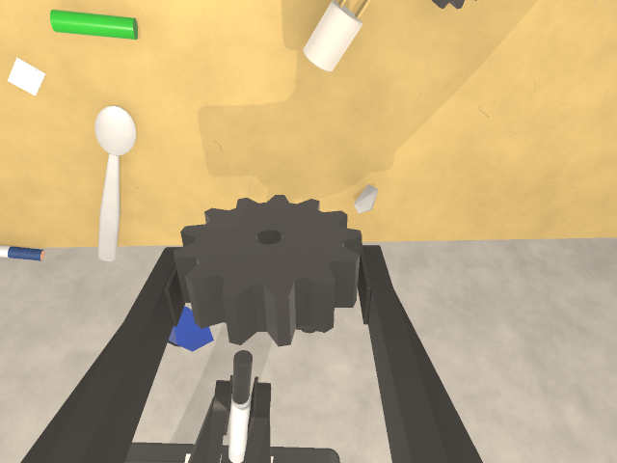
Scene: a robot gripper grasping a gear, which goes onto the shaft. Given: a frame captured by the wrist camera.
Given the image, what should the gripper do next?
Tilt the gear's tail end 8° to the right and 9° toward the viewer, pivoting on its leading end. Shift the gear 6.6 mm to the left and 5.4 mm toward the viewer. Then push it straight on.
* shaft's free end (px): (243, 357)
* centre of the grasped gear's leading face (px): (272, 281)
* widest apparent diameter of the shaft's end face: 15 px
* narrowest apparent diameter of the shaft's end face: 13 px
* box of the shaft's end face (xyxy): [235, 350, 250, 363]
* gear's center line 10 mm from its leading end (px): (270, 251)
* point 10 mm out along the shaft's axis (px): (244, 339)
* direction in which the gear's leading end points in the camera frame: [0.01, 0.85, 0.53]
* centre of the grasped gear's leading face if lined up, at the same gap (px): (247, 294)
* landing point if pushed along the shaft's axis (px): (265, 343)
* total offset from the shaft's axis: 8.5 mm
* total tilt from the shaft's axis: 12°
